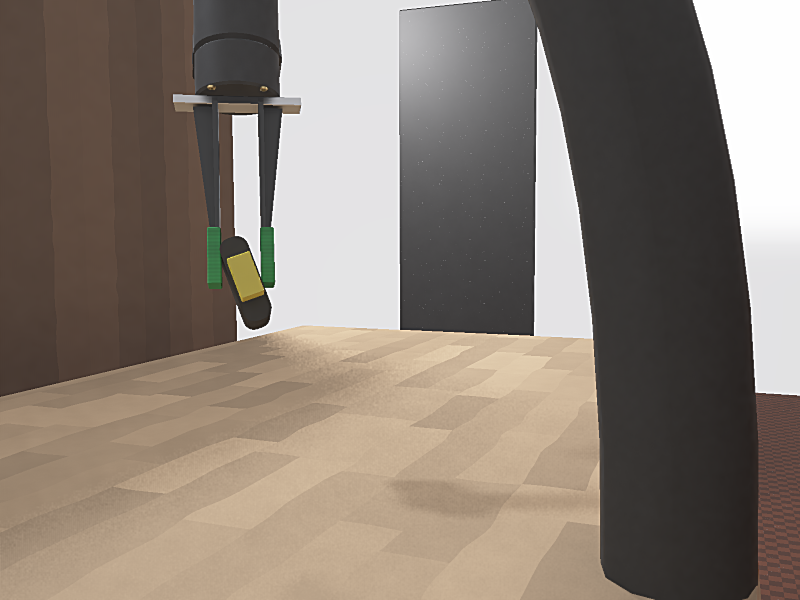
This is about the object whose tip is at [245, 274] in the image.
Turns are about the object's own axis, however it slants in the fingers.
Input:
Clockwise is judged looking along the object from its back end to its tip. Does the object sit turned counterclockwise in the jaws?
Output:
no

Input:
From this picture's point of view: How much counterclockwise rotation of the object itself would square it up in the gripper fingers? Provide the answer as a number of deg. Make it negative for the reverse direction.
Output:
-19.1

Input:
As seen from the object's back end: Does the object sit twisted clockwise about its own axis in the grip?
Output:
yes
